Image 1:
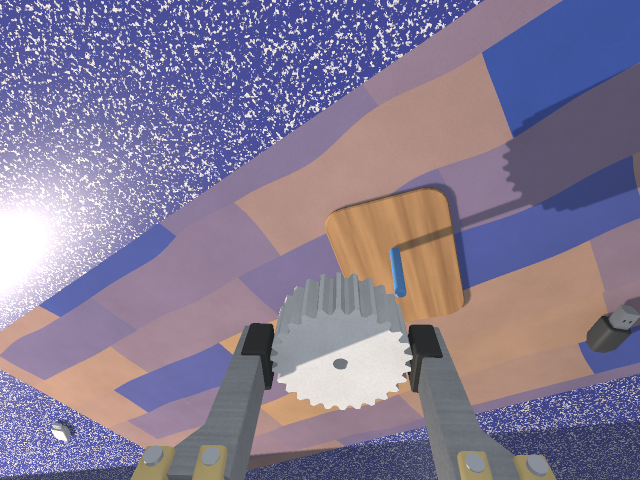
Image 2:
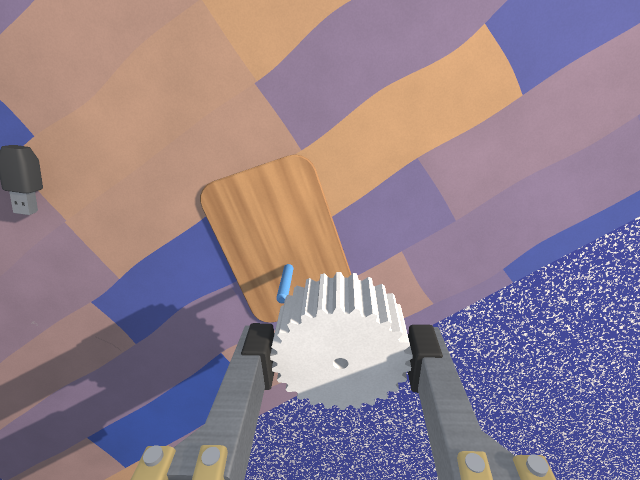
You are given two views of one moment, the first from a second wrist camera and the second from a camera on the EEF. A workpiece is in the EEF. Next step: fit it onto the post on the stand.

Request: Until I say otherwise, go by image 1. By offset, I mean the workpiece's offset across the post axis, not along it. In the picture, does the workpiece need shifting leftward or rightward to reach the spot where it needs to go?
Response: It needs shifting rightward.
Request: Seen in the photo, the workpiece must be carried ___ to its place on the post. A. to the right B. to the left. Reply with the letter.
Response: A
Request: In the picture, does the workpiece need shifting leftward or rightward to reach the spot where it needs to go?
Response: It needs shifting rightward.
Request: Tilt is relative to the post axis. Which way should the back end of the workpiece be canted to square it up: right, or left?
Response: It should be canted left.
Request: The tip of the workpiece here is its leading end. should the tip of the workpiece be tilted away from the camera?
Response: no
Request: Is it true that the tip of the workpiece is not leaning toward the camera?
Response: Yes
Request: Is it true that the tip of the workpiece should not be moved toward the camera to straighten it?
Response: No
